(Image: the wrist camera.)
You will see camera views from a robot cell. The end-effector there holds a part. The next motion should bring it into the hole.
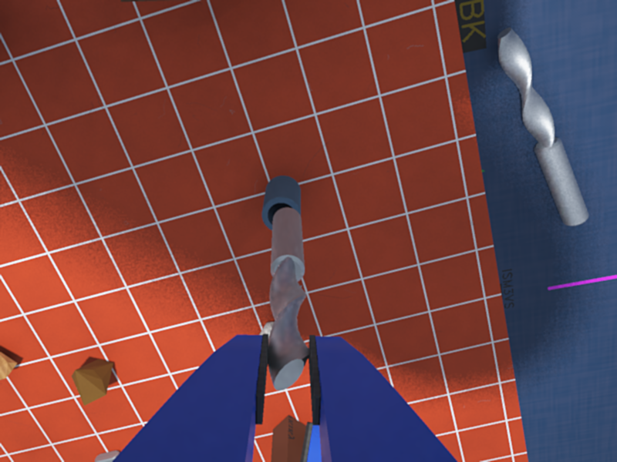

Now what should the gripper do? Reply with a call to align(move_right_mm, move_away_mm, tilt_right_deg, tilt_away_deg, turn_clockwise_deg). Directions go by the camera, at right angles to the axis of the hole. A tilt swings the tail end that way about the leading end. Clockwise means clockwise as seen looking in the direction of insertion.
align(-2.7, 3.5, -2, 0, 0)
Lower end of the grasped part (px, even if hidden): (287, 219)
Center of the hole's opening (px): (281, 215)
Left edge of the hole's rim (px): (267, 214)
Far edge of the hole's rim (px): (280, 228)
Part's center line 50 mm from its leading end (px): (287, 278)
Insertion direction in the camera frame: [-0.01, -0.43, 0.90]
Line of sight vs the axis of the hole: 24 deg
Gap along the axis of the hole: 12 mm
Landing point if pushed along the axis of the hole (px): (287, 208)
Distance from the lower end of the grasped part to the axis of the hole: 4 mm
